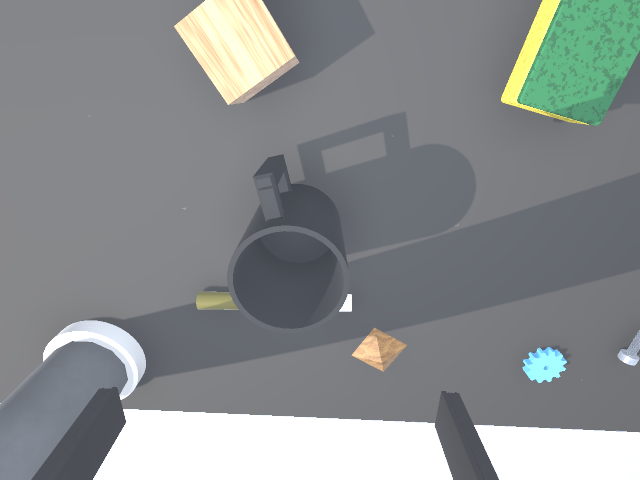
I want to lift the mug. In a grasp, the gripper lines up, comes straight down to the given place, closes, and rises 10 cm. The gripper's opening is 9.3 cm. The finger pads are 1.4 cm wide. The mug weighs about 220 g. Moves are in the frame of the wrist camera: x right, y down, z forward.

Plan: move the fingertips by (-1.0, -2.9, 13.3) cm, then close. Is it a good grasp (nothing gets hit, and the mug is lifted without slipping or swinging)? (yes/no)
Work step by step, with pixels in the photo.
Open fingertips: (218, 268) and (357, 270)
Their height above the table: 7.6 cm
Way in: clear.
The fingers overlap it by 2.3 cm from their tips.
Width at the pads: 7.4 cm
Once gripped, the pads press on it head-on.
Weight: about 220 g
Center of mass: (292, 238), 1.1 cm horizontally from the middle of where it's gripped
The pads can hold that.
Answer: yes

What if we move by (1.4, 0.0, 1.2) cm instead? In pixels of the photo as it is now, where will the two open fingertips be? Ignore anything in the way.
(184, 387) and (466, 390)

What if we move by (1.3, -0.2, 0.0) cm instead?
(167, 397) and (481, 401)

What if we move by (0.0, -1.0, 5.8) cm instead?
(192, 324) and (395, 327)

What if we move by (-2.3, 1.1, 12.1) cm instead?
(191, 333) and (338, 335)

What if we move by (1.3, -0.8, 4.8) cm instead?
(214, 334) and (431, 337)

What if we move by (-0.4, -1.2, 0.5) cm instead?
(118, 357) and (419, 361)

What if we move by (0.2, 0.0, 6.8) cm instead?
(204, 339) and (395, 341)
